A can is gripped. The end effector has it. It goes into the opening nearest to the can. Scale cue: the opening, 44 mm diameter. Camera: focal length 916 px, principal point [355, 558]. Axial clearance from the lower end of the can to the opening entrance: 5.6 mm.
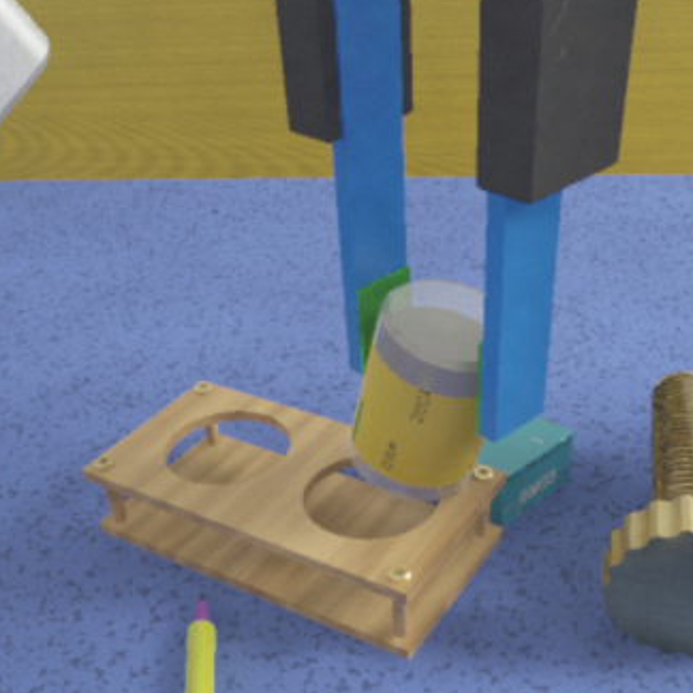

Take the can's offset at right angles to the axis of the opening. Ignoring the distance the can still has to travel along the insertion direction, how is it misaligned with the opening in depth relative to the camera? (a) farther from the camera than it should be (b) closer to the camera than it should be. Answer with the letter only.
a
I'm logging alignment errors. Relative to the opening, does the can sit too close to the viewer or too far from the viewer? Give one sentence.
It sits too far from the viewer.
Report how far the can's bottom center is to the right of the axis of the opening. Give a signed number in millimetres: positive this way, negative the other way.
12.4
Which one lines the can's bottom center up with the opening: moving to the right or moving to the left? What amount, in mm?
12.4 mm left
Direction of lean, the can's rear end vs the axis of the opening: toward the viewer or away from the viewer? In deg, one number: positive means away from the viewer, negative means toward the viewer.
-8
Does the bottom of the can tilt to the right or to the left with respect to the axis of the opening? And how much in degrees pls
14° left
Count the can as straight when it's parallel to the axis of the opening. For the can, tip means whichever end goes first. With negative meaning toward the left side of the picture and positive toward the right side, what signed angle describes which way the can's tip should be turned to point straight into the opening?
+14°
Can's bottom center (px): [408, 459]
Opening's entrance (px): [371, 494]
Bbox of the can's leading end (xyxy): [353, 420, 463, 500]
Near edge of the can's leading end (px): [409, 500]
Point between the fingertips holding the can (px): [442, 390]
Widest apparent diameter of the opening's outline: 138 px
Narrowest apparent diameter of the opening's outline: 85 px
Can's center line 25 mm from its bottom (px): [427, 399]
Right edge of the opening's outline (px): [440, 491]
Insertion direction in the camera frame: [0.06, 0.74, 0.67]
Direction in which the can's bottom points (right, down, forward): [-0.19, 0.63, 0.76]
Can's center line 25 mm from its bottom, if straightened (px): [406, 391]
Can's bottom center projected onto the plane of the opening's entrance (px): [409, 473]
